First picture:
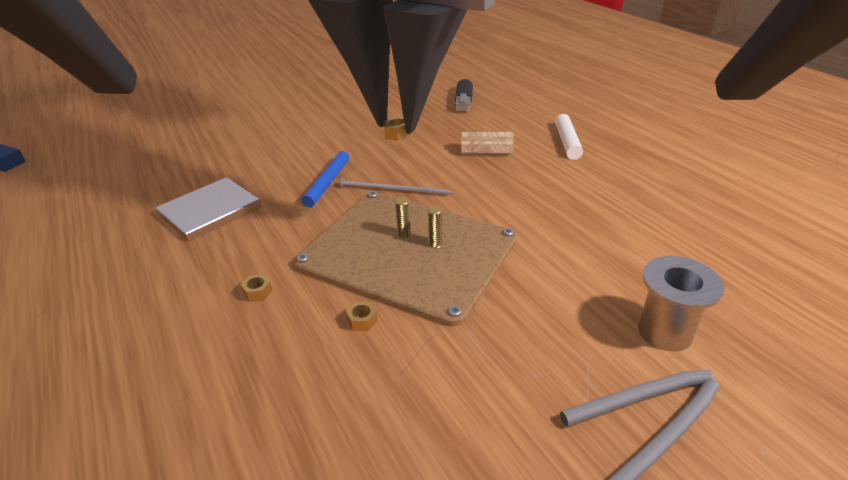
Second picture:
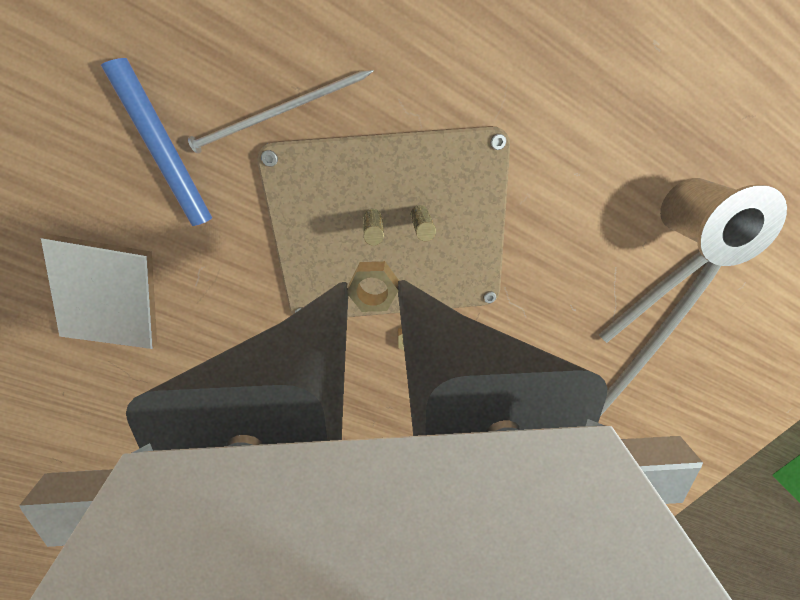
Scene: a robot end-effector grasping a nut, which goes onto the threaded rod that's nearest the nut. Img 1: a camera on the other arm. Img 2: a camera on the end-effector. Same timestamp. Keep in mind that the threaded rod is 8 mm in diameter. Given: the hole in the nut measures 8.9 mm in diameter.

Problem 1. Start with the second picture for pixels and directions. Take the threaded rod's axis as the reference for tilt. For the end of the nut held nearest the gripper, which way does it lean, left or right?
left
